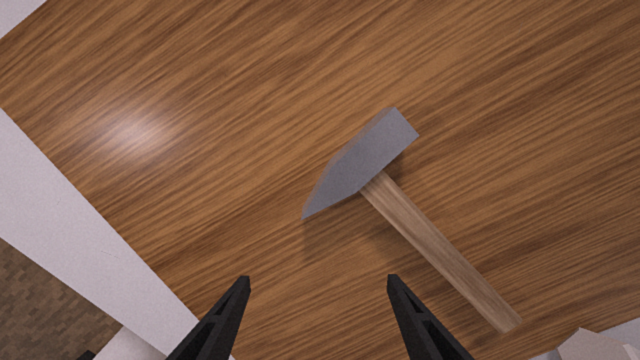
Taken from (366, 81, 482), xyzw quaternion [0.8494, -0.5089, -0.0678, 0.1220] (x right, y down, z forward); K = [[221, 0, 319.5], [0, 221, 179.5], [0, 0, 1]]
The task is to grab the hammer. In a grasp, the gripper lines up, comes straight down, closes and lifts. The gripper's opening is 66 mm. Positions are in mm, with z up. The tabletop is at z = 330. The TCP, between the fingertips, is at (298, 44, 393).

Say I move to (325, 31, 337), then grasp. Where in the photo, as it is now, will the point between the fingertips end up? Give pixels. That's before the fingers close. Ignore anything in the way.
(352, 205)

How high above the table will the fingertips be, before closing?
7 mm

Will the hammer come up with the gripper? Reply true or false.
false

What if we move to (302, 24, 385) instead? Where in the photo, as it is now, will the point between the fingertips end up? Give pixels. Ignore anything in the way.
(355, 281)

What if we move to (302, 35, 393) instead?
(339, 284)

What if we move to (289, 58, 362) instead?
(290, 249)

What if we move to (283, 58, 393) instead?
(278, 293)
